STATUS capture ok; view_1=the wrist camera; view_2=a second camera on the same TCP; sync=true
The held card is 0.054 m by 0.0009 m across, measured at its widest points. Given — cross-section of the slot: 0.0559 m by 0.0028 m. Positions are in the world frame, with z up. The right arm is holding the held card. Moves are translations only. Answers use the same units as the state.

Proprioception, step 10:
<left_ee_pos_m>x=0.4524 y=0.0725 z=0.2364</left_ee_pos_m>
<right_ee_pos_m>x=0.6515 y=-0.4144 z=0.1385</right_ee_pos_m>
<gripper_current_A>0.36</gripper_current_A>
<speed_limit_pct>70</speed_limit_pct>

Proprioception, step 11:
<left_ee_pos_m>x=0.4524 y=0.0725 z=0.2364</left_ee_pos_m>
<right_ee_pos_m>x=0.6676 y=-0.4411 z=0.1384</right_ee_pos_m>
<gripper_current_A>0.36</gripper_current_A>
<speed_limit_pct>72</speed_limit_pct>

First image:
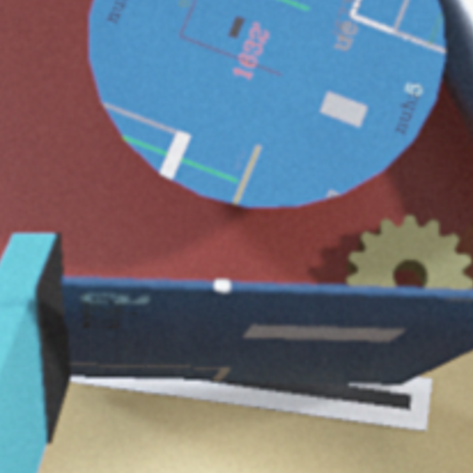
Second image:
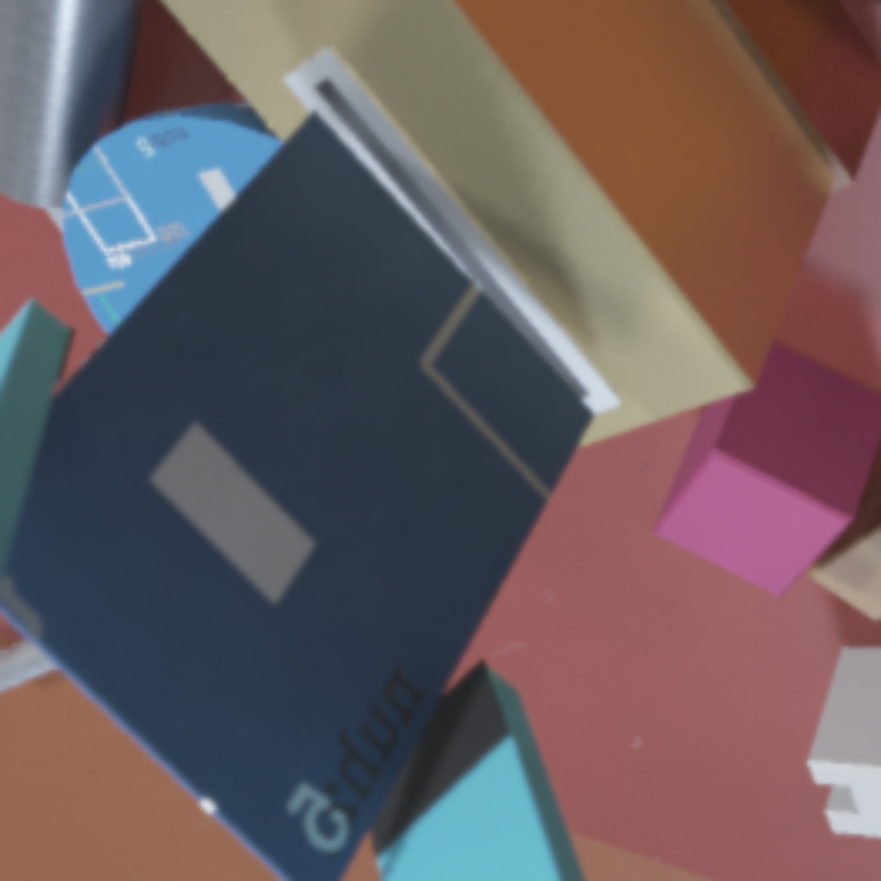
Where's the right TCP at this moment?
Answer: x=0.6676 y=-0.4411 z=0.1384
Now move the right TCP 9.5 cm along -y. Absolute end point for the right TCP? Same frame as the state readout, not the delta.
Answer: x=0.6676 y=-0.5361 z=0.1384
